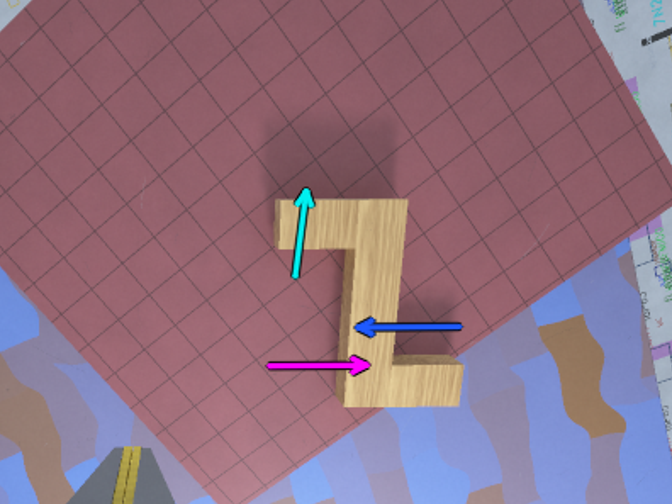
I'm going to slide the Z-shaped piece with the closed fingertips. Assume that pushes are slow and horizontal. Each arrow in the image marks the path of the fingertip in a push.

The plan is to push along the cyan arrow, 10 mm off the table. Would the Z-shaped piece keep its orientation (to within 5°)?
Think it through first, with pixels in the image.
The push goes from [295, 276] to [306, 191].
In the image, it goes mostly up.
The center of mass is at [368, 304].
The push's line passes left of the center of mass.
Pushing up, left of the center of mass, turns it clockwise.
Answer: No.
